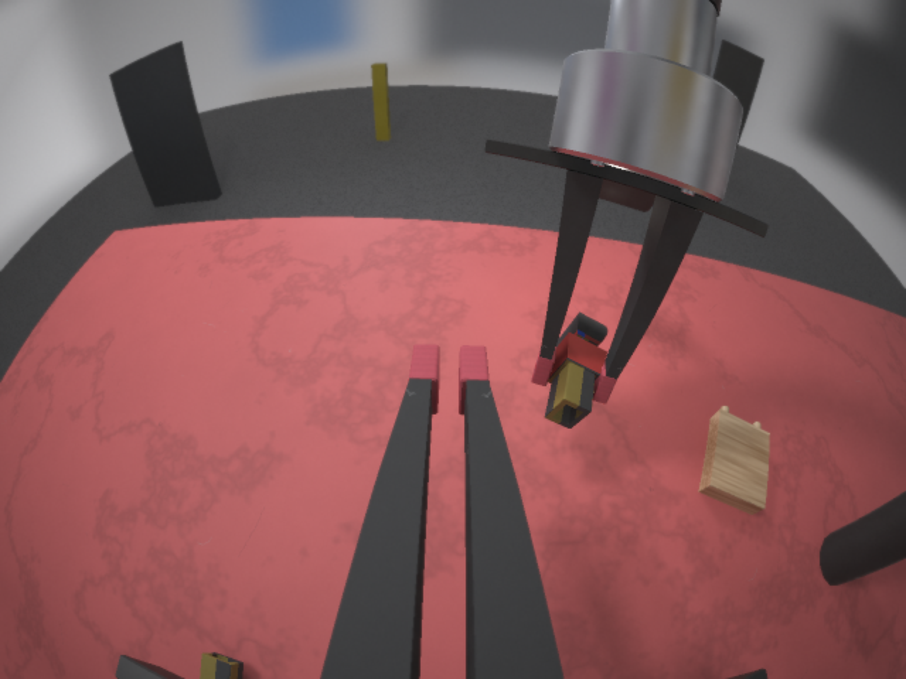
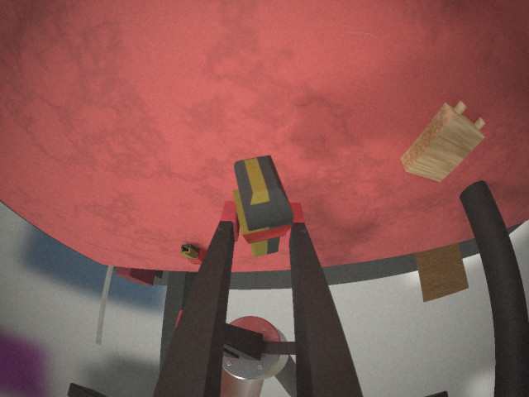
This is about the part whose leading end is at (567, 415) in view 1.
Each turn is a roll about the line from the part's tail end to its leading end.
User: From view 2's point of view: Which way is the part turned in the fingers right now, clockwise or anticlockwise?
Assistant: anticlockwise
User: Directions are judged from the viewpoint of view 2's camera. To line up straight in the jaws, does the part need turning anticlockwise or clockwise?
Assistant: clockwise
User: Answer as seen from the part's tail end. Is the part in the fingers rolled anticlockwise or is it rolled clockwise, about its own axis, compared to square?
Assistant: anticlockwise
